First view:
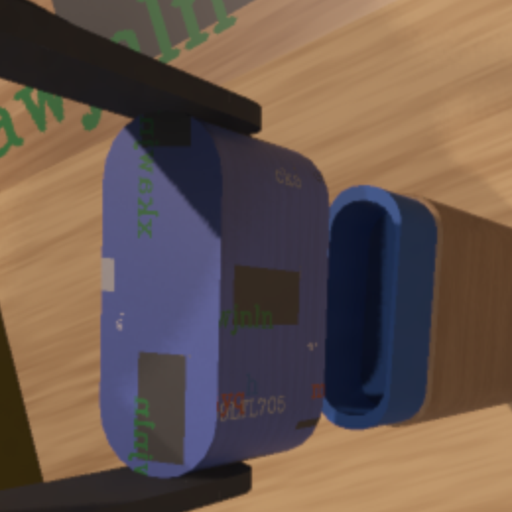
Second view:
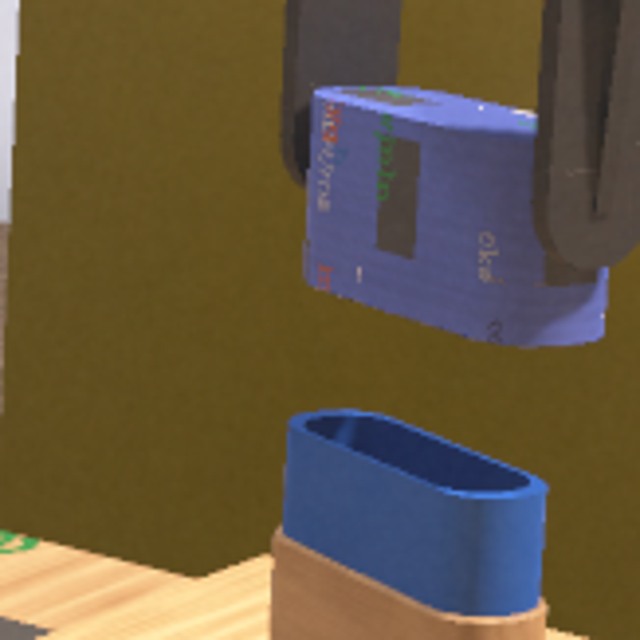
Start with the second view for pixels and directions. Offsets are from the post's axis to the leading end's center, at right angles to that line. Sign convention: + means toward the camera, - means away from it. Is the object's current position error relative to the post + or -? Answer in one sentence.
The error is -.
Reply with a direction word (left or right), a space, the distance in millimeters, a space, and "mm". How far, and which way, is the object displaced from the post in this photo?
right 4.0 mm
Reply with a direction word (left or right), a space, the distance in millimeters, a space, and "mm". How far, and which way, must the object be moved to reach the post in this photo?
left 4.0 mm
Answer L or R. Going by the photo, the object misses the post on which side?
R
